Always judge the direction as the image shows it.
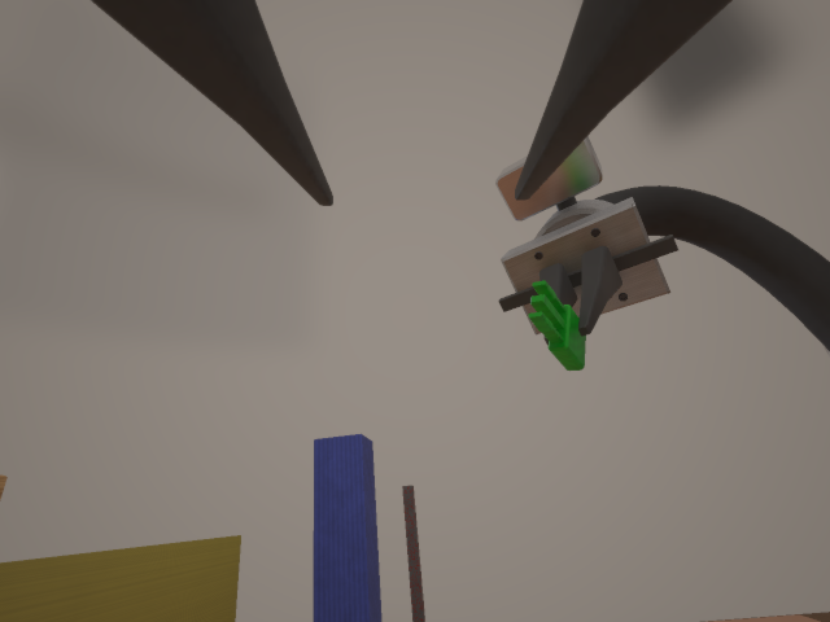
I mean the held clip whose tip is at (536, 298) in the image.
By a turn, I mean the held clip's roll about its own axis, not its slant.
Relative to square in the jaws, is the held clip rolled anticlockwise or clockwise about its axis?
clockwise
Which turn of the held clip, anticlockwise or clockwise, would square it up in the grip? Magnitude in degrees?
anticlockwise, 13°
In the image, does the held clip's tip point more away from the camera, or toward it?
toward
